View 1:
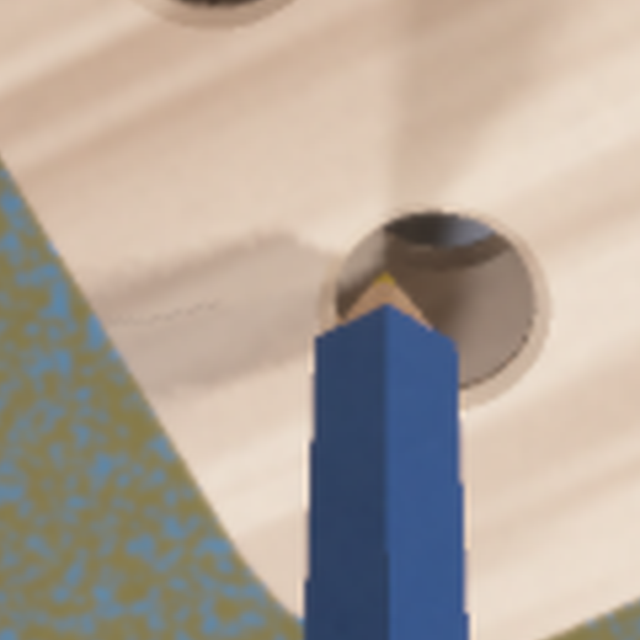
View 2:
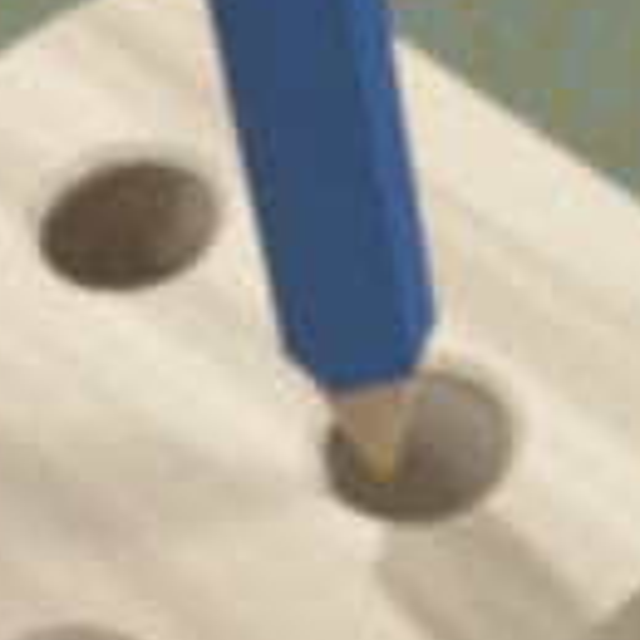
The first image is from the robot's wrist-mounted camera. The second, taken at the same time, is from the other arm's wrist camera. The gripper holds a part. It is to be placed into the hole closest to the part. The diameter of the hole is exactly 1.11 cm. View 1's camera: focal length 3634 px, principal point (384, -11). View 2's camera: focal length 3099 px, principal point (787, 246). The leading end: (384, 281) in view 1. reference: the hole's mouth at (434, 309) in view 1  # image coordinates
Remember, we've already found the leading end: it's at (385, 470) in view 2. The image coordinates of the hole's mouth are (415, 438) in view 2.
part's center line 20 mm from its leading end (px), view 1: (384, 460)
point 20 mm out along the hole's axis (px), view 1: (426, 485)
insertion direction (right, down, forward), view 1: [0.03, -0.36, 0.93]
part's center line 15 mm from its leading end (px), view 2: (351, 287)
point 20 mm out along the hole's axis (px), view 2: (370, 199)
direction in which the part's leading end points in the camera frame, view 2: [0.03, 0.69, 0.72]
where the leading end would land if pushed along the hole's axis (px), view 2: (388, 485)
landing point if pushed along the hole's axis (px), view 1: (384, 271)
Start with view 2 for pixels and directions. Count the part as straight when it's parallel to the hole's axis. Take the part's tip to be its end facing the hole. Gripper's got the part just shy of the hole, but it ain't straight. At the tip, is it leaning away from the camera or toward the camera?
Toward
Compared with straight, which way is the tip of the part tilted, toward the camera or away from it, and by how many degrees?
Toward the camera, 2°
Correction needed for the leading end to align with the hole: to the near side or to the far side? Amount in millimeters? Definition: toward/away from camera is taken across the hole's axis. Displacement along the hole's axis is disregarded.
3.0 mm to the far side
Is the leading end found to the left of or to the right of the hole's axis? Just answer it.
left
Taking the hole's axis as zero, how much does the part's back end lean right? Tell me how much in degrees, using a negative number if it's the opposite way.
0
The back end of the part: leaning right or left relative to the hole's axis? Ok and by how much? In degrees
0 degrees
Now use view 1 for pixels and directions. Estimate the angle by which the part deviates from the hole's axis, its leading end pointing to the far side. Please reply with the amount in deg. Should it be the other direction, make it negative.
-1
